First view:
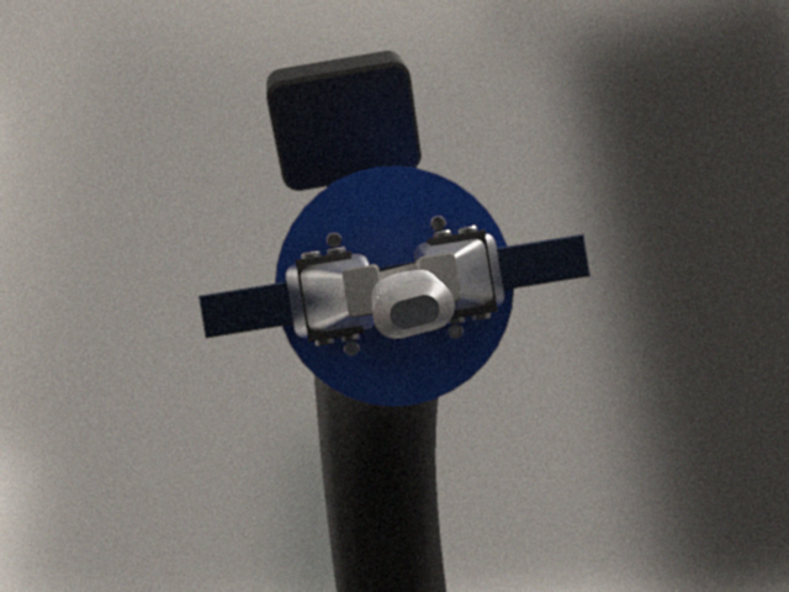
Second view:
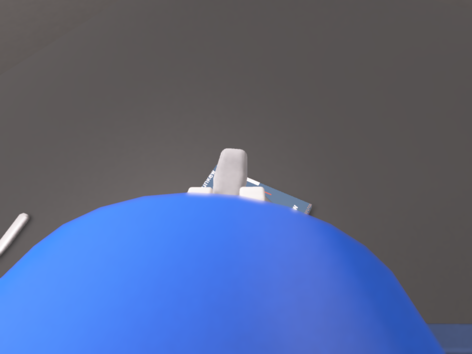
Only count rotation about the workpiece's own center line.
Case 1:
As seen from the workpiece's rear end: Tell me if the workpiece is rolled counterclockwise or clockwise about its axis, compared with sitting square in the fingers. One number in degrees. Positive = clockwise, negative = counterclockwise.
5

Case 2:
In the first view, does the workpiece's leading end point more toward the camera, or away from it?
Toward

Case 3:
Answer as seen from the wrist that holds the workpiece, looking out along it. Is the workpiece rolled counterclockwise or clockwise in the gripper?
Clockwise
